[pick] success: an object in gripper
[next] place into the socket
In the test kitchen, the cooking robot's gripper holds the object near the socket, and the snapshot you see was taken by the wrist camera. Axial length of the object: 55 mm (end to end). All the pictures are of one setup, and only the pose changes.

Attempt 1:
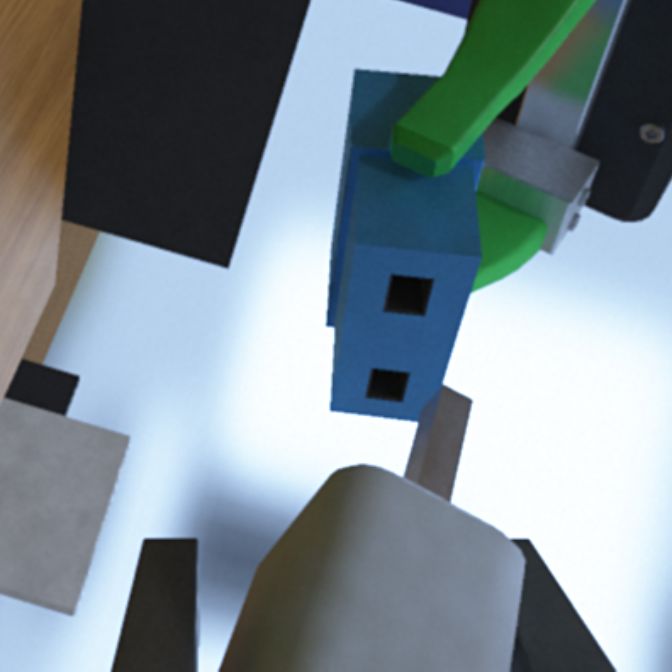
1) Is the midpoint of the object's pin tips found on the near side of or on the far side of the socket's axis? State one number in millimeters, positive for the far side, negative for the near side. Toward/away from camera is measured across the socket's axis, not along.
-3
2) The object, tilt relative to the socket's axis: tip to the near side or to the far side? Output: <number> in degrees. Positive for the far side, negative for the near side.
+6
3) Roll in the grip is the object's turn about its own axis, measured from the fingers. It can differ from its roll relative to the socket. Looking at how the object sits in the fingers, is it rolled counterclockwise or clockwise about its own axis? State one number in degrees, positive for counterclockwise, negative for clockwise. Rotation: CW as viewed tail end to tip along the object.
-17

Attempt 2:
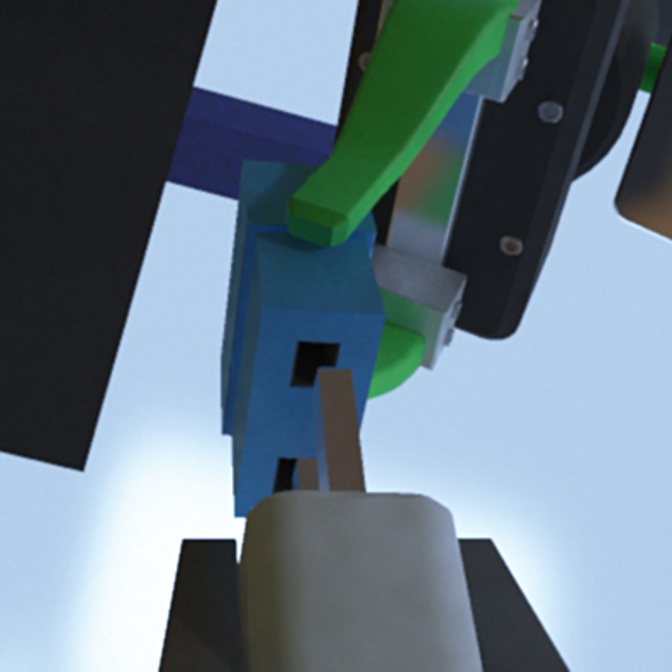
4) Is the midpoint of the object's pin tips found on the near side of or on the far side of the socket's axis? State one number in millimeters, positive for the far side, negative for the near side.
-8
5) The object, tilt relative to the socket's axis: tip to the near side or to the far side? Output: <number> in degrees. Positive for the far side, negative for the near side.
-15
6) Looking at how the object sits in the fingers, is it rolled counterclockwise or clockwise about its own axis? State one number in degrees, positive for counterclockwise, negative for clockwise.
-3

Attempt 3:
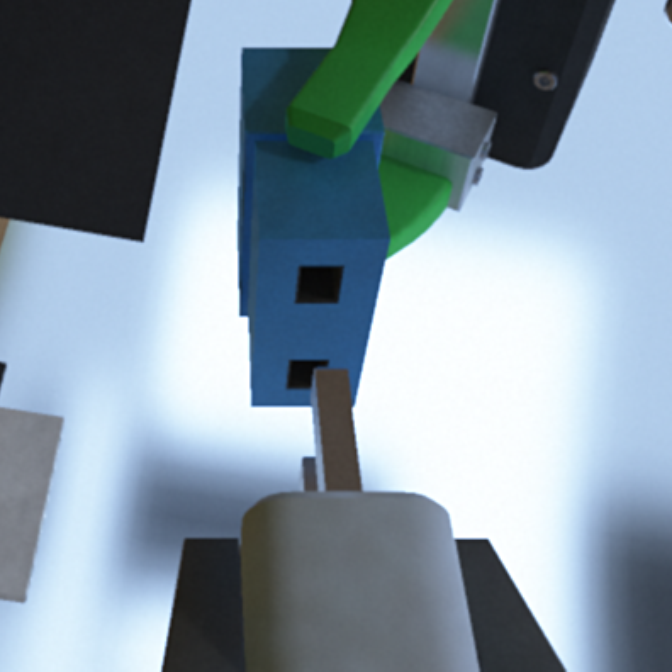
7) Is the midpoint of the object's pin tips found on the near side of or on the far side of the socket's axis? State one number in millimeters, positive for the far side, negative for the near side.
0
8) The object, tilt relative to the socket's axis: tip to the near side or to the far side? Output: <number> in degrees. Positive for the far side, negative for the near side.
0
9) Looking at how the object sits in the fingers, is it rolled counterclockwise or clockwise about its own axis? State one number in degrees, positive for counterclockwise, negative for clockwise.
0

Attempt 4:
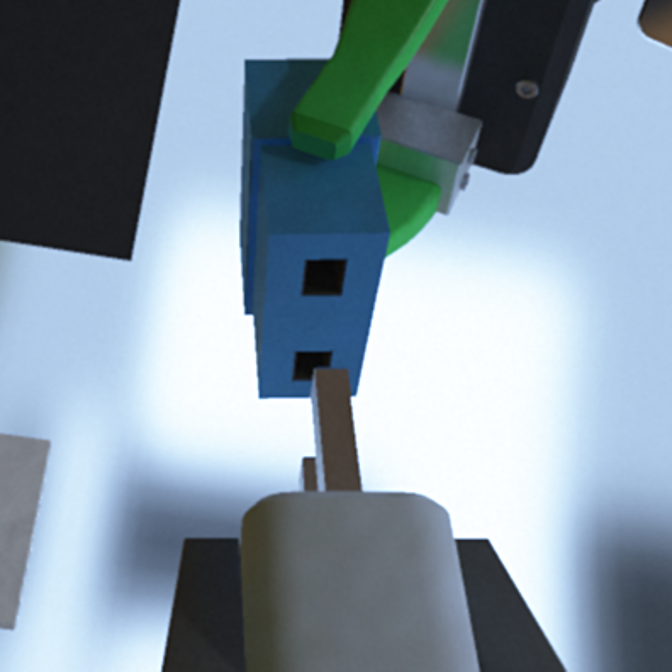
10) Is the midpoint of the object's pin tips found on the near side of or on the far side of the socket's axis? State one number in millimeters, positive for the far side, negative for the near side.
-6
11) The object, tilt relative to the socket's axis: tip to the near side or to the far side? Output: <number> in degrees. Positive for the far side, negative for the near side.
-1
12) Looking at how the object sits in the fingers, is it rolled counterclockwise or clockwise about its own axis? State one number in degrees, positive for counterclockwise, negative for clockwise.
0

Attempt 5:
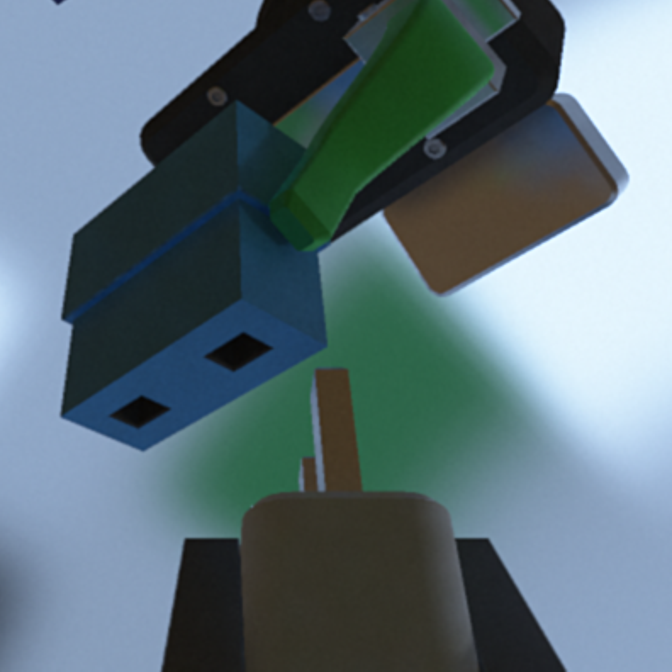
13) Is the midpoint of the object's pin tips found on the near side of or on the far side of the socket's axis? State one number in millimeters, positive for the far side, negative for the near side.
-8
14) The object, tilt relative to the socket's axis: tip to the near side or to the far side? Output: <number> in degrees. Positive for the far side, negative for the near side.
0
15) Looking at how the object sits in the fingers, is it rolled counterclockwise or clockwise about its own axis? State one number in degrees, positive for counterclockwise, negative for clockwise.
0

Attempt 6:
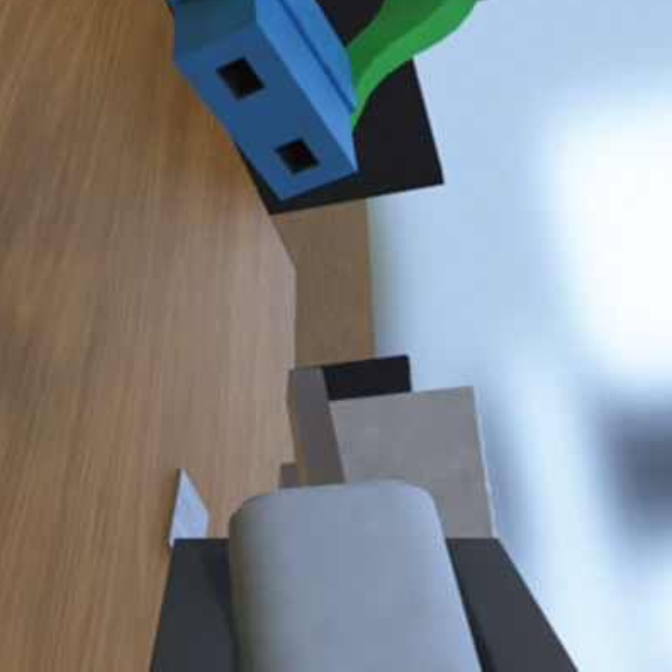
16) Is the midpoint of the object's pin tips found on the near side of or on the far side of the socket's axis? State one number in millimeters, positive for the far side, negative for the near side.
-2
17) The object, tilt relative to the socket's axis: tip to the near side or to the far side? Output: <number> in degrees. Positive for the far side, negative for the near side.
+2
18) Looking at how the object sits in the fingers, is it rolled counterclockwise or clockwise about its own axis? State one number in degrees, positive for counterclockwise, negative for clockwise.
0

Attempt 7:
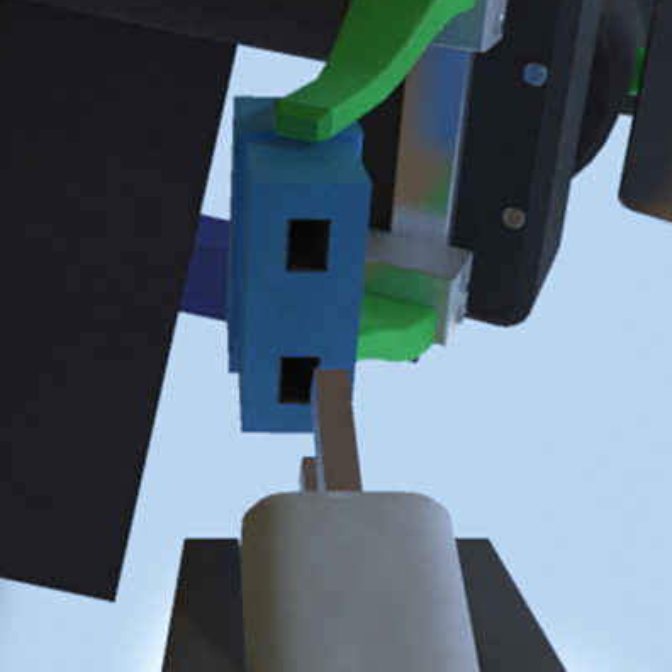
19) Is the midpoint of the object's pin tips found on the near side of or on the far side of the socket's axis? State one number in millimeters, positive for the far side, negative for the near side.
+7
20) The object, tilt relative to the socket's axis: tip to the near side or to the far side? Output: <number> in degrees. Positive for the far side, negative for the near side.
-24
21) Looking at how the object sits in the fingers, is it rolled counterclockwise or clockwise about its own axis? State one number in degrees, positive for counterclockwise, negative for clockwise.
0

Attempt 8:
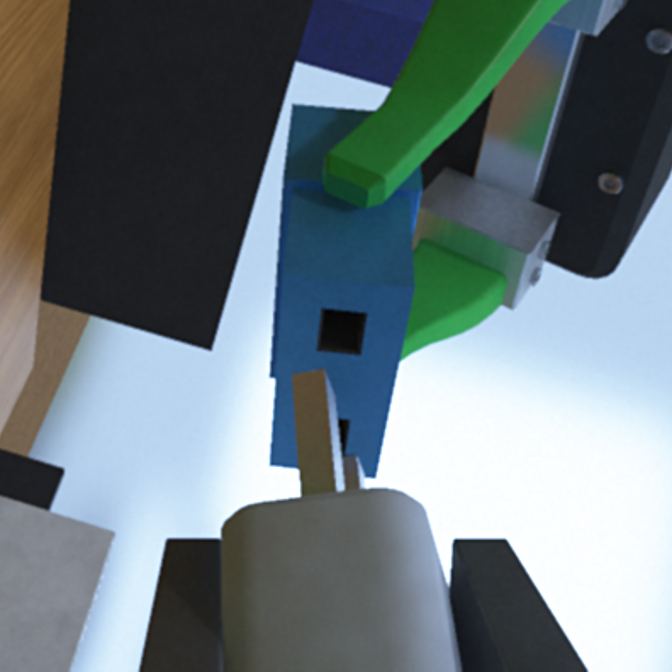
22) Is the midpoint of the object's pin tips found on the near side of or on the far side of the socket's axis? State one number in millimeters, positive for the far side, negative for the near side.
-3
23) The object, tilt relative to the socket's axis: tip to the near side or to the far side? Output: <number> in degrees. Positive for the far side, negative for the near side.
-8
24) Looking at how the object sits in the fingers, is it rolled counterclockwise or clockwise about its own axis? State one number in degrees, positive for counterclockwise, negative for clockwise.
+16
